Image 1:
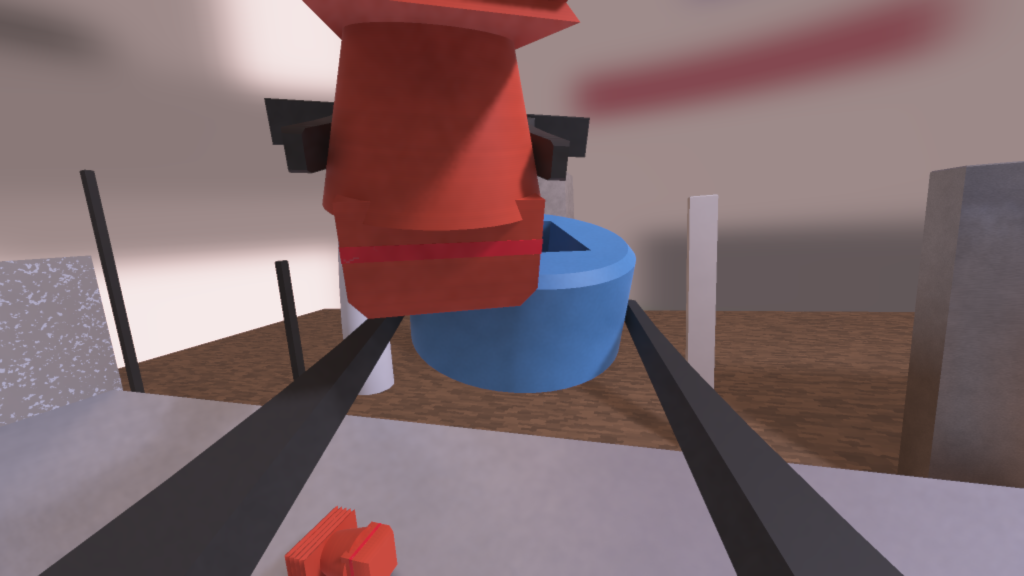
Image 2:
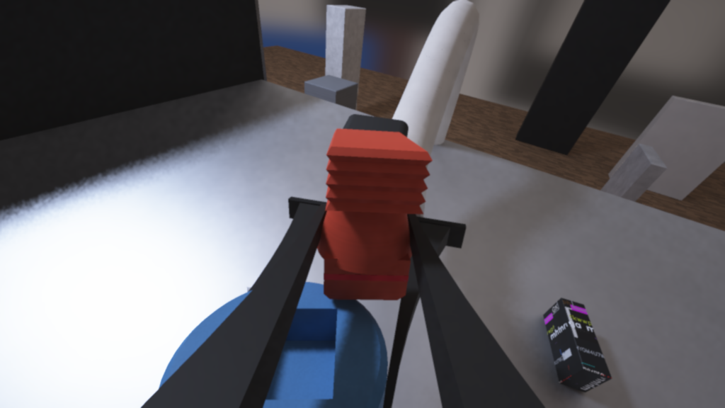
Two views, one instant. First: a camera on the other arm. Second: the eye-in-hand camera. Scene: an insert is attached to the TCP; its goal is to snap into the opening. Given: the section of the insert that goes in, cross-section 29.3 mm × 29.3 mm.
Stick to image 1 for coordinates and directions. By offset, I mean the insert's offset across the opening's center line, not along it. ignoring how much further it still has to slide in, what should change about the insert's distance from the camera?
make it farther
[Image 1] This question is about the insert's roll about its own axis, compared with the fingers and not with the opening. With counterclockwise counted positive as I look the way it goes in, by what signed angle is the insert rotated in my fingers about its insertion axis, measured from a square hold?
5°
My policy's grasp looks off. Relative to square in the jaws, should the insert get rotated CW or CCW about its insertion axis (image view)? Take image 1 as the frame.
CW
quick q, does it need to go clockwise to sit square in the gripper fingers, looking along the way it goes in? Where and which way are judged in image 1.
yes
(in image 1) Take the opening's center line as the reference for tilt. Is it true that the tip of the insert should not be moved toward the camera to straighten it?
No
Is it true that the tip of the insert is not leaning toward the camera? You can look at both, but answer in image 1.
Yes
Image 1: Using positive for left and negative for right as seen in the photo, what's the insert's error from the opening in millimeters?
+17.8 mm
